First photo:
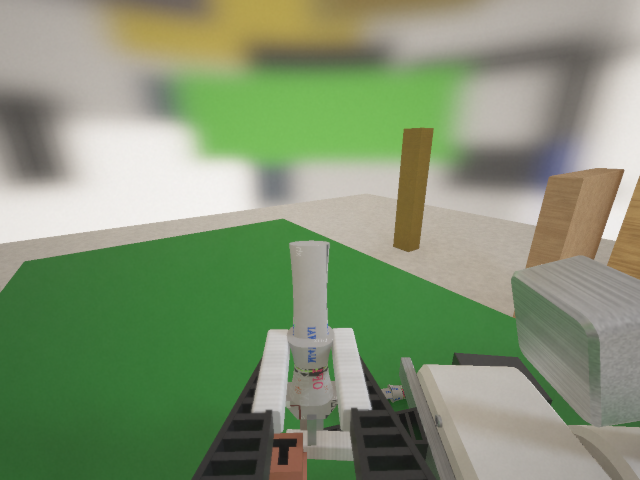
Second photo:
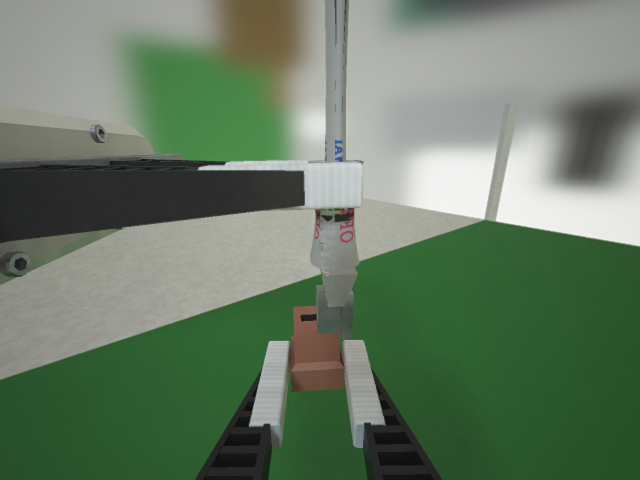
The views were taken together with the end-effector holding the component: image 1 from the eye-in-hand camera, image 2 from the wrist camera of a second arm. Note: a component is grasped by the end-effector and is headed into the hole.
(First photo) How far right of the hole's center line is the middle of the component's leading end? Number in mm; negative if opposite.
+11.5

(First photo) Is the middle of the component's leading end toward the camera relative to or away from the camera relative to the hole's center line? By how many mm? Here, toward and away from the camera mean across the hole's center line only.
away, 3.7 mm

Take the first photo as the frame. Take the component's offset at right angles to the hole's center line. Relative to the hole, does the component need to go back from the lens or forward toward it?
Forward toward the lens, 3.7 mm.

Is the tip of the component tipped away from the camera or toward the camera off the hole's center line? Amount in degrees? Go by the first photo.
0 deg
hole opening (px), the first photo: (283, 451)
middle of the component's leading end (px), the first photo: (311, 434)
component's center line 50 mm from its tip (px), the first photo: (310, 331)
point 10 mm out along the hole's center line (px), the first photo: (282, 433)
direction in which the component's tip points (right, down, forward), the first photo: [0.01, 0.94, 0.33]
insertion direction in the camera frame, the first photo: [0.01, 0.94, 0.33]
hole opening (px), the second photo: (315, 317)
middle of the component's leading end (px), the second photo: (333, 329)
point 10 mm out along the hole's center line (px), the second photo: (315, 290)
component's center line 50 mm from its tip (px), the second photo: (335, 155)
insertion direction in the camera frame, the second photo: [0.01, 0.95, 0.30]
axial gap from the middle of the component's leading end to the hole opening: 2.8 mm
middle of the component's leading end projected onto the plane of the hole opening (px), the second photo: (333, 337)
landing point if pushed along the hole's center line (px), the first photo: (312, 439)

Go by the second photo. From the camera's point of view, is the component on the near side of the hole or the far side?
The near side.
